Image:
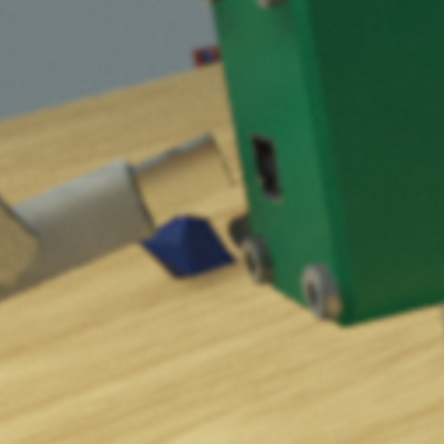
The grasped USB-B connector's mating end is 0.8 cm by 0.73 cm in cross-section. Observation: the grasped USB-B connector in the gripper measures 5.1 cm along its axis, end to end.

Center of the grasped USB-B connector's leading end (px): [223, 159]
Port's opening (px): [266, 167]
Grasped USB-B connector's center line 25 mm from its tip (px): [53, 233]
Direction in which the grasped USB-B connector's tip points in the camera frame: [0.91, -0.40, -0.06]
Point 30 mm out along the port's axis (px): [43, 218]
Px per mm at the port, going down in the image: 7.8
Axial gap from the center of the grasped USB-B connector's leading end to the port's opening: 2.6 mm
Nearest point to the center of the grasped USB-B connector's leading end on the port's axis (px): [248, 171]
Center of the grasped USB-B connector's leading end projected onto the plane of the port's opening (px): [241, 155]

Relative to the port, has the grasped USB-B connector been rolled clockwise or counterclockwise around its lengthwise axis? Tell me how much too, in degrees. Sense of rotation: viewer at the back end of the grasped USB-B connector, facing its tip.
Hard to tell from this view: somewhere between 5° clockwise and 23° counterclockwise. I'd look again from closer, or from another side.

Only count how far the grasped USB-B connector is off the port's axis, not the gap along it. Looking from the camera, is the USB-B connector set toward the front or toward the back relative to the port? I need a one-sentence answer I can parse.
It is set toward the back.

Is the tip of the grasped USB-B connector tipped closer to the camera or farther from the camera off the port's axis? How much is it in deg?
Closer, 17°

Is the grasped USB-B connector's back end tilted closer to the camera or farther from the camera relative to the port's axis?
Farther

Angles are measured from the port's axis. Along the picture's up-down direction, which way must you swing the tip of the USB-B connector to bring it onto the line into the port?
Downward

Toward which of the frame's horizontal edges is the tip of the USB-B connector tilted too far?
Toward the top edge

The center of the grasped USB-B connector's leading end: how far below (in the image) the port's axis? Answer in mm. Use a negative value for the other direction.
-2.3

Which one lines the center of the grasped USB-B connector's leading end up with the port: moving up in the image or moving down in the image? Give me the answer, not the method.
Down
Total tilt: 20°
